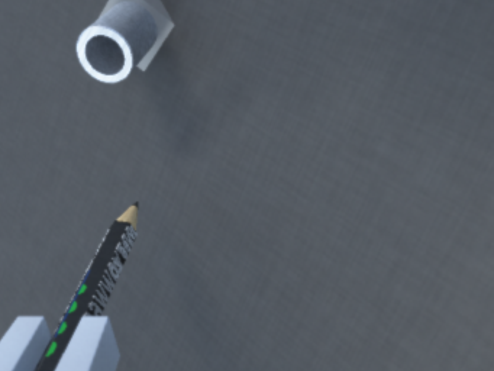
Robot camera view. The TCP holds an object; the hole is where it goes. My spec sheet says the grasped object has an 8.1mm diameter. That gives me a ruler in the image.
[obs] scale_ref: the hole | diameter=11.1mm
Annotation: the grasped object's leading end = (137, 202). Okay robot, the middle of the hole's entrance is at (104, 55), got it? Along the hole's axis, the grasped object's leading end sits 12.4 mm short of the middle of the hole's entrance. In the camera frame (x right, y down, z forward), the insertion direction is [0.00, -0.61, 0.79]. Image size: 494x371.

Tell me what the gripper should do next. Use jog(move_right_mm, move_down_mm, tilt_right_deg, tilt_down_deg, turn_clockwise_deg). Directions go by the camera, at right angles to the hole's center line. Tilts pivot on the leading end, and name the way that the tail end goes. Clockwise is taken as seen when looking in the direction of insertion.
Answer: jog(-4.3, -39.7, -2, 1, 0)
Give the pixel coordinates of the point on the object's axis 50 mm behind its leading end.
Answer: (90, 298)
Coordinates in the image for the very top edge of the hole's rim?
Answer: (100, 34)
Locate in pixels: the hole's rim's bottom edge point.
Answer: (109, 75)
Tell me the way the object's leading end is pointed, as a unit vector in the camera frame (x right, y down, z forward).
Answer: [-0.04, -0.59, 0.80]
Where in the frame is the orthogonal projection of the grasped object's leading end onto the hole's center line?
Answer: (91, 69)
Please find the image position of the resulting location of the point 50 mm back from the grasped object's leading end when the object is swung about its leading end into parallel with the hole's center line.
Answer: (84, 302)
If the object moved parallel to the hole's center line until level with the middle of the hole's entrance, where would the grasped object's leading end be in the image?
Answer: (147, 183)
